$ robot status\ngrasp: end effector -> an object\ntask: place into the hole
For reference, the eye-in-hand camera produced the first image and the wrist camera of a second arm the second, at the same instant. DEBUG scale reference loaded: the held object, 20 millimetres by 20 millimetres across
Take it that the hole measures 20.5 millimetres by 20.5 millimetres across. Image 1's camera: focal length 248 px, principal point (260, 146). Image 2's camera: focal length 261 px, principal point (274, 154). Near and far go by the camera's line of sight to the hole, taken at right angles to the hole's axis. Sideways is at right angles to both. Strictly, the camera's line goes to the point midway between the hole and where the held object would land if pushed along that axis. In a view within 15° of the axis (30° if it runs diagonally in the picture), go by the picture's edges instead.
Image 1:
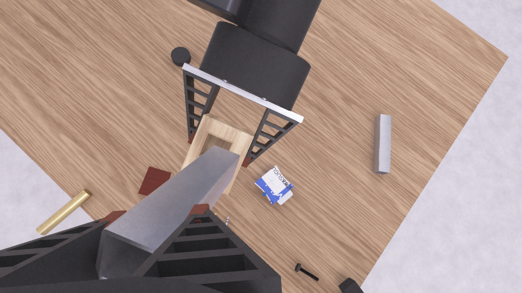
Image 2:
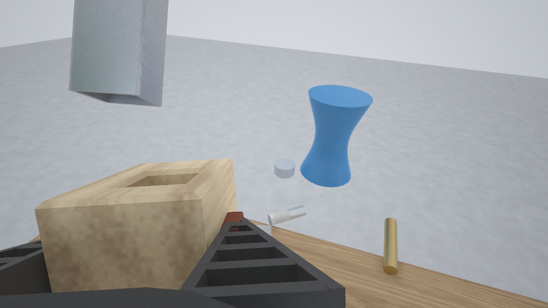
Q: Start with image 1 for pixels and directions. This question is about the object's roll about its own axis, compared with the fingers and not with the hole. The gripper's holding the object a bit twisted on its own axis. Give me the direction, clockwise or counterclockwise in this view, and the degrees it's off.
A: Clockwise, 24°
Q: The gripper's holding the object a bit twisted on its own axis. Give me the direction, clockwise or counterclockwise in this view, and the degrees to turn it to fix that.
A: Counterclockwise, 24°
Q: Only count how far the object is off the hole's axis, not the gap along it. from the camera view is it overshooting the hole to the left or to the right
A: to the right
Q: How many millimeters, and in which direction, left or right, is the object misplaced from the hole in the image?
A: 9 mm, right
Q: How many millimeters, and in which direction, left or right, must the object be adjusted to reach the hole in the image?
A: 9 mm, left
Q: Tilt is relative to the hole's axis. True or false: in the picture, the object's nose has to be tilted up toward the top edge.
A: False
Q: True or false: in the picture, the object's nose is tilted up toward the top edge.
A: True
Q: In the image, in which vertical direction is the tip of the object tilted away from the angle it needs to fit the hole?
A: Up
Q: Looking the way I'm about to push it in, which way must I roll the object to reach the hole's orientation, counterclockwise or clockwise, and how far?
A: Clockwise, 4°.
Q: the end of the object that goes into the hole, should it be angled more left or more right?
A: left
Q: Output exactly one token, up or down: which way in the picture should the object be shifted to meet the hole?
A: up
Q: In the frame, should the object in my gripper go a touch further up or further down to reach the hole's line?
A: up
